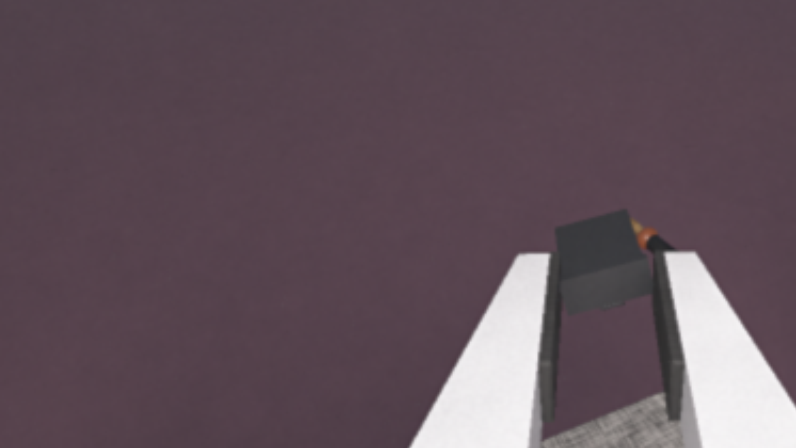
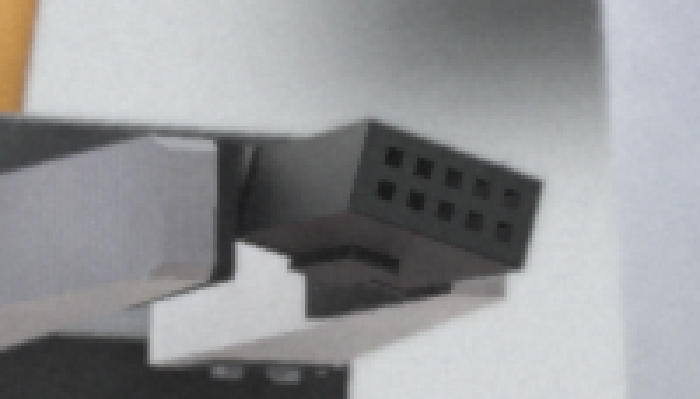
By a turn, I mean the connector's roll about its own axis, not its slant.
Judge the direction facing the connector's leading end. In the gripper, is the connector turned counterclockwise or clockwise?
Clockwise
